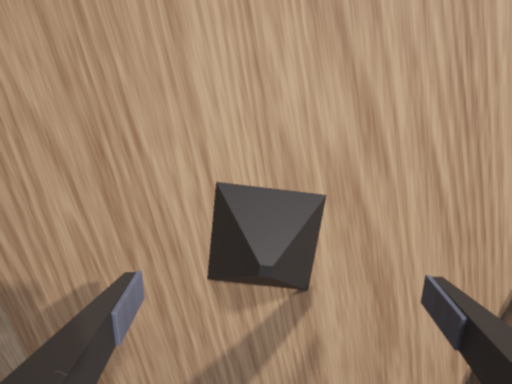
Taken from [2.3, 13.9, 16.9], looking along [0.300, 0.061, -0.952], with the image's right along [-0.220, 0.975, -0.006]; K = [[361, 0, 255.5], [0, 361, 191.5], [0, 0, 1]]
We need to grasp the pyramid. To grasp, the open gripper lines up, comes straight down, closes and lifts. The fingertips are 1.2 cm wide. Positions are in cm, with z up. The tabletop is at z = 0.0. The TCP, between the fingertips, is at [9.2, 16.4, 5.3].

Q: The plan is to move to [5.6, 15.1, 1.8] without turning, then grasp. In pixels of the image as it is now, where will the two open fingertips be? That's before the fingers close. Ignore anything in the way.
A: [150, 160] and [389, 164]

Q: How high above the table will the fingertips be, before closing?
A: 1.8 cm

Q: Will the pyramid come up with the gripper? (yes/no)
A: no

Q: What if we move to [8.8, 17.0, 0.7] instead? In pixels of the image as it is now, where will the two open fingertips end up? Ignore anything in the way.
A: [185, 227] and [395, 230]

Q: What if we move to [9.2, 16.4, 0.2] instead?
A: [174, 227] and [377, 230]

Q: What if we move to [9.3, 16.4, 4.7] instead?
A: [148, 276] and [414, 280]
